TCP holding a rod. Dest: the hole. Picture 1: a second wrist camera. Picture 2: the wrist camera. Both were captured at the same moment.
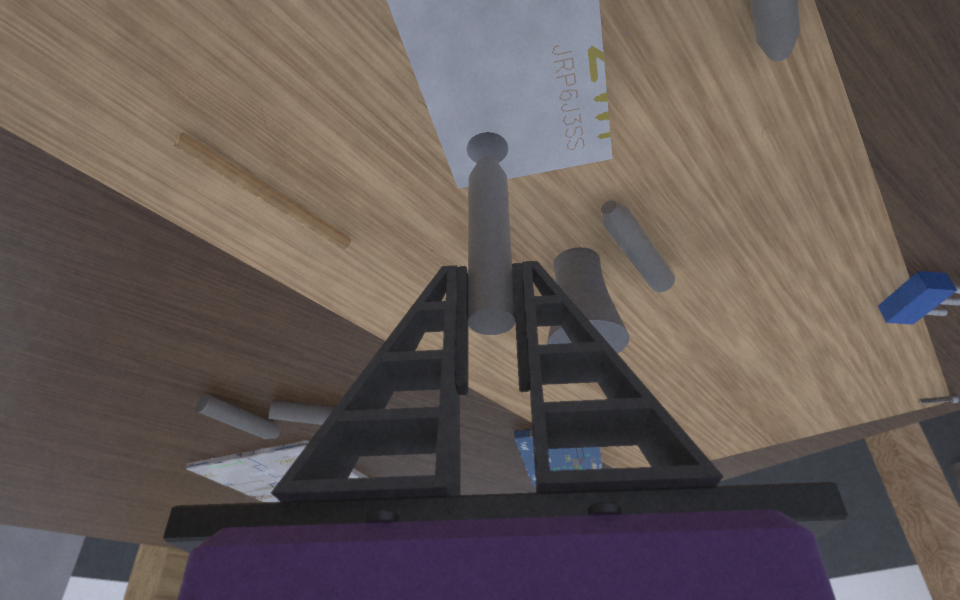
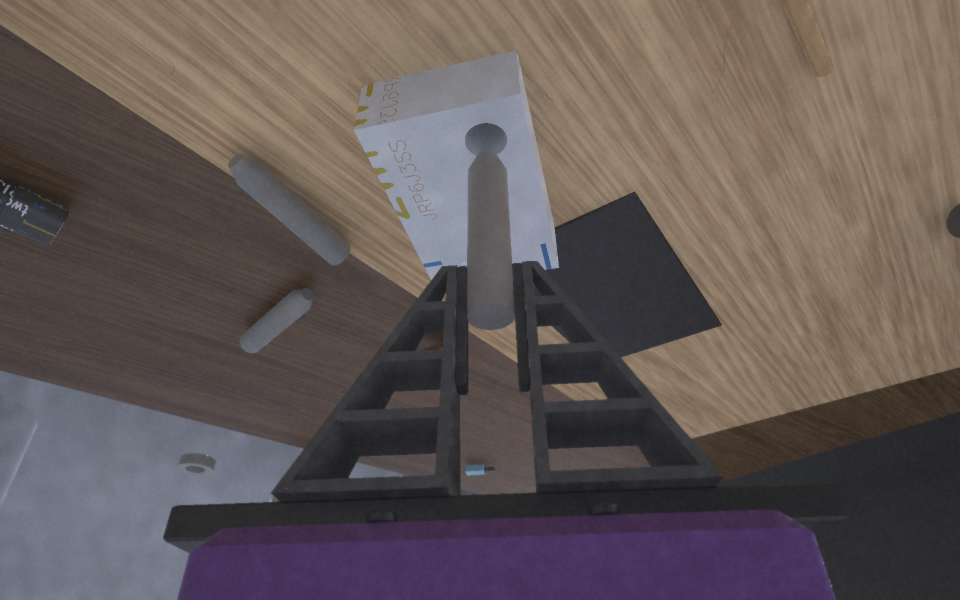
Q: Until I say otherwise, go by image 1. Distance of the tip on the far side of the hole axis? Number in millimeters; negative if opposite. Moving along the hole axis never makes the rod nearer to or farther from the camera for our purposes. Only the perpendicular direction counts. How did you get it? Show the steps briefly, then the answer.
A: Image 1: tip at (487, 164), hole at (487, 149)
Image 2: tip at (486, 158), hole at (485, 140)
Let g be the gap along the axis, d the offset away from image 1's camera, and s the offset to the right in image 1
s ≈ -0.1 mm
In image 1 it looks 3.9 mm out along the axis: 0.64 g + 0.77 d = 3.9
In image 2 it looks 4.5 mm out along the axis: 0.63 g - 0.78 d = 4.5
Solving: g = 6.6 mm, d = -0.4 mm
So: -0.4
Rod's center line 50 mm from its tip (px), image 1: (491, 319)
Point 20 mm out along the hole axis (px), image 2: (487, 192)
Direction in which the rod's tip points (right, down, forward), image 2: [-0.01, -0.81, 0.59]
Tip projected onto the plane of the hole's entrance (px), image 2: (486, 141)
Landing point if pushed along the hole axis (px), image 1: (486, 148)

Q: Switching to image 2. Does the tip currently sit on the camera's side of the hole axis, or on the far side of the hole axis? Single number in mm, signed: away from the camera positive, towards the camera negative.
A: 0.4
